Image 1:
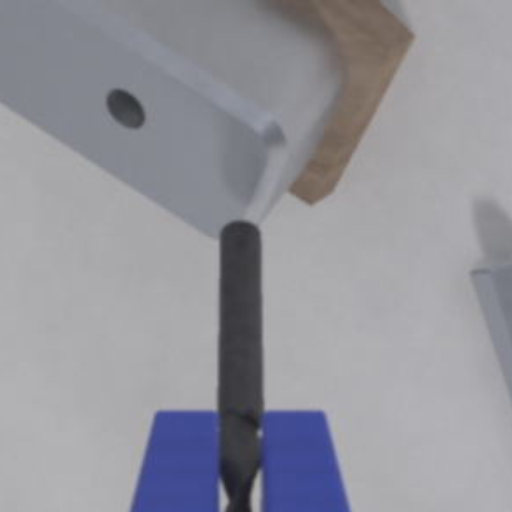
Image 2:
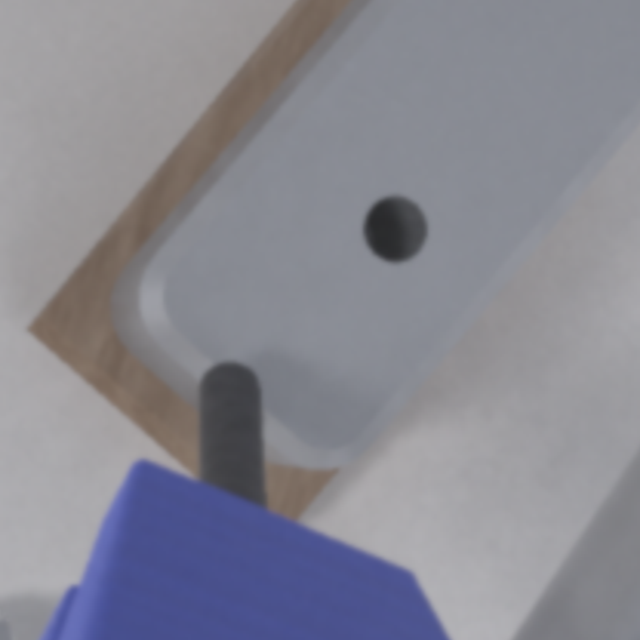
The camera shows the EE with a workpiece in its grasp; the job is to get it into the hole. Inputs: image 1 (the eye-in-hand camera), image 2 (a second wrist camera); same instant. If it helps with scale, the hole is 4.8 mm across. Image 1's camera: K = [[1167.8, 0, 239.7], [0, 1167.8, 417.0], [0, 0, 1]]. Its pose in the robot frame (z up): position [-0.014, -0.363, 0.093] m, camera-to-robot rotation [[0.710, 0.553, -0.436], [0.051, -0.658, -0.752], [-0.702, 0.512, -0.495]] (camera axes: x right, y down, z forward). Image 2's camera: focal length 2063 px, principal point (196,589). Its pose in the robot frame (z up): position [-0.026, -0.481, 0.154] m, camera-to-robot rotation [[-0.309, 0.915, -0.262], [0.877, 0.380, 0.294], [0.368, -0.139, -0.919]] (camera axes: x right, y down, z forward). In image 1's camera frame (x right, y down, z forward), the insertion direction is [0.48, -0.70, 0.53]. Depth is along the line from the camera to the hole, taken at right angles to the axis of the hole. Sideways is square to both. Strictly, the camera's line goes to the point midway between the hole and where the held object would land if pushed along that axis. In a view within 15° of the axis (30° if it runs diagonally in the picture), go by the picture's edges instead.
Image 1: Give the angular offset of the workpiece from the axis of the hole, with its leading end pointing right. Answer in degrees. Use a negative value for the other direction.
-23

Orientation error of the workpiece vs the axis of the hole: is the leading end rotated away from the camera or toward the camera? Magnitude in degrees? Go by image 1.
Away, 17°

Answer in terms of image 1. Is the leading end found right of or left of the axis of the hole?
Right

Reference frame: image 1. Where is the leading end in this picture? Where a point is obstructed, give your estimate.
(240,233)

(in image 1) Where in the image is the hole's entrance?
(125,109)

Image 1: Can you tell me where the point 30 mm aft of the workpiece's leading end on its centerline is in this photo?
(240,466)

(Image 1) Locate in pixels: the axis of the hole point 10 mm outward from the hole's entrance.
(72,165)

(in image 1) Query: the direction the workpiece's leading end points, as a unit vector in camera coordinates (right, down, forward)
[0.00, -0.78, 0.62]

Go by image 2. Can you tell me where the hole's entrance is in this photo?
(395,229)

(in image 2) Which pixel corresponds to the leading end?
(229,387)

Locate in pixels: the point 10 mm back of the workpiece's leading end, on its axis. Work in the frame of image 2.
(231,454)

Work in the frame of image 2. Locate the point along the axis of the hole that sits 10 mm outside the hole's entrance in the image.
(437,217)

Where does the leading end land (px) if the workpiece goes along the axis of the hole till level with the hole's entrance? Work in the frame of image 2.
(219,387)

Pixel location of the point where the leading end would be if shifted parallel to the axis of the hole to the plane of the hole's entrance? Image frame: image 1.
(257,211)

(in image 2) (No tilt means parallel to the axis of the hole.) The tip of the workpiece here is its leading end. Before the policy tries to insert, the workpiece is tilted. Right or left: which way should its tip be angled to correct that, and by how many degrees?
Left, 10 degrees

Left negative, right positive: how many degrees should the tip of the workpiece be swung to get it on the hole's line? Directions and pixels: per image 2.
-10°

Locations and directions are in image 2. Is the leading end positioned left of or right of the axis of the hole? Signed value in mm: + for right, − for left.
-13.0

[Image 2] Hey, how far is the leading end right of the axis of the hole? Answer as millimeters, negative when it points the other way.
-13.0
